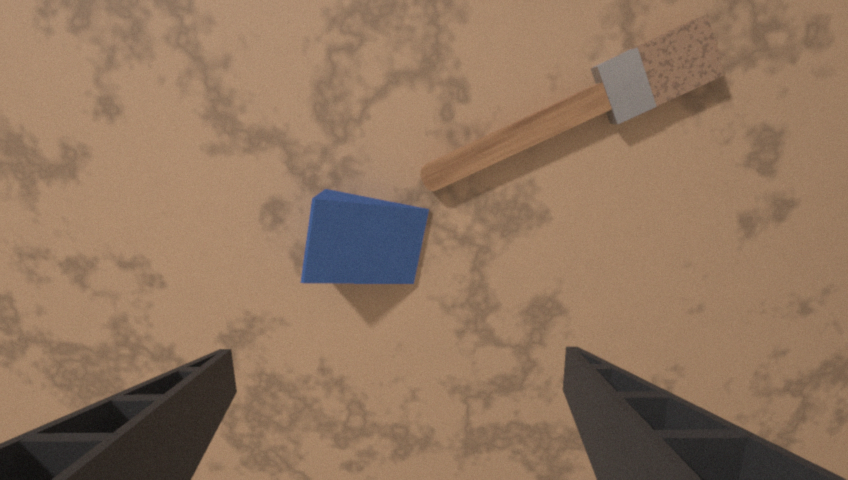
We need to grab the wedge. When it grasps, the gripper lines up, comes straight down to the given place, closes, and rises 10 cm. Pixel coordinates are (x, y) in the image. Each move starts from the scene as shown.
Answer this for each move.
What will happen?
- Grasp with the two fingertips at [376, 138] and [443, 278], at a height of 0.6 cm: It slips out of the fingers as they lift.
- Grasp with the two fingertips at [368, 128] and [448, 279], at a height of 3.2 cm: The fingers miss it, and close on air.
